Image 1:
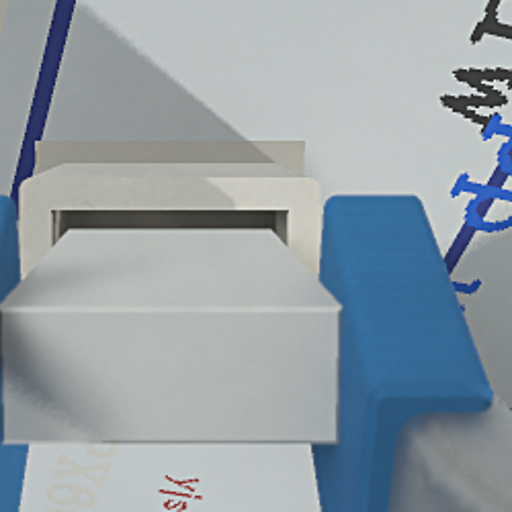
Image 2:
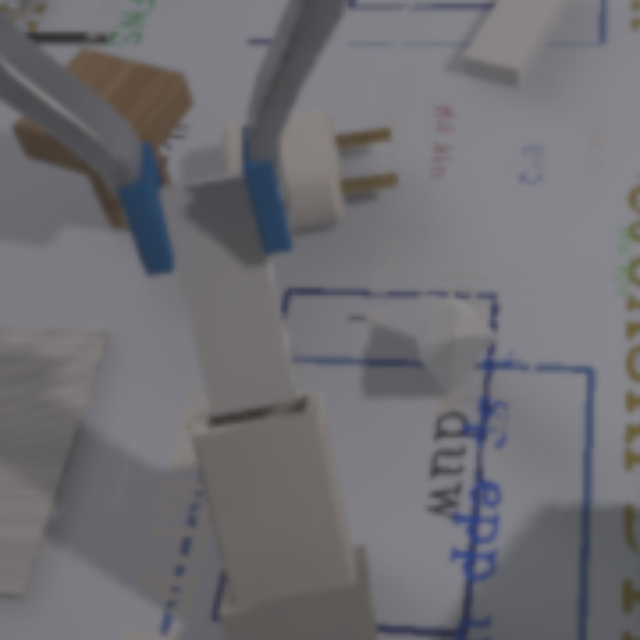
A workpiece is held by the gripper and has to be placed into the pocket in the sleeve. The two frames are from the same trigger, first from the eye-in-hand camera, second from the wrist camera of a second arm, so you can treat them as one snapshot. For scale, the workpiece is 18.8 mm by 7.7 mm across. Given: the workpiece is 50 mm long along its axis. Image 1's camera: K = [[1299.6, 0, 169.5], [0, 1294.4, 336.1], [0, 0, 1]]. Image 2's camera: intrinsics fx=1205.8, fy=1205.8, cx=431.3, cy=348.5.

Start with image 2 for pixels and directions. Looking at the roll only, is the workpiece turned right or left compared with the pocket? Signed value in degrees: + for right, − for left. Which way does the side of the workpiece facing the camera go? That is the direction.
0
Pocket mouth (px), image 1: [169, 268]
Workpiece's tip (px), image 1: [169, 270]
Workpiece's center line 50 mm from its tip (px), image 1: [169, 375]
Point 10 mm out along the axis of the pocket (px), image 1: [169, 281]
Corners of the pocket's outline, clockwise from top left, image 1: [51, 209], [288, 209], [286, 326], [53, 326]
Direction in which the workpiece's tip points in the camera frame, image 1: [0.00, -0.17, 0.99]
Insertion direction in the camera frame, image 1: [0.00, -0.17, 0.99]
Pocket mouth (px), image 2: [257, 411]
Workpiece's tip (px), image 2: [255, 403]
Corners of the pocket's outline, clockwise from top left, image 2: [210, 412], [307, 394], [306, 410], [205, 429]
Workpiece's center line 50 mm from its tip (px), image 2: [205, 181]
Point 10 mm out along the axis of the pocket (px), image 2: [248, 369]
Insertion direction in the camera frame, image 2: [0.17, 0.94, 0.29]
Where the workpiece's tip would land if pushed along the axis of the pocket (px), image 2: [257, 411]
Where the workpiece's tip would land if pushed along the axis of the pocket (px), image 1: [169, 268]
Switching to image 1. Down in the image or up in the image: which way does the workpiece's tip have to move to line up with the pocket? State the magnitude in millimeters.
0.0 mm
